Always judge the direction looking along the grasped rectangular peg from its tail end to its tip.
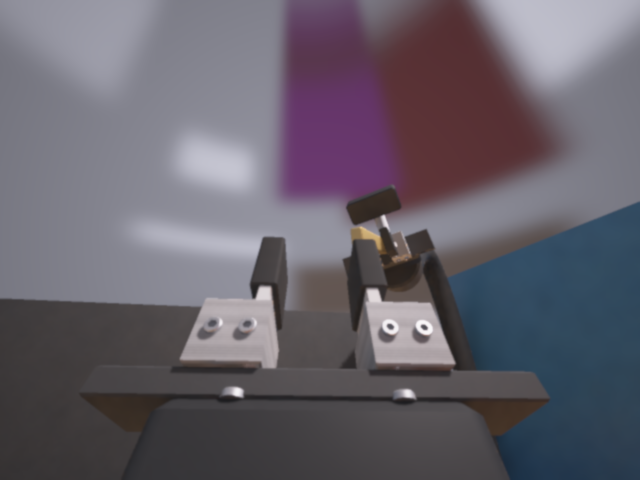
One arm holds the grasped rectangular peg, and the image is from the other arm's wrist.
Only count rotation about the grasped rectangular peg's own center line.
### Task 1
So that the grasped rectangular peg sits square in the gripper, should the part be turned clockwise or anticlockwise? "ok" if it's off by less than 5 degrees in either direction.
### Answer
Clockwise
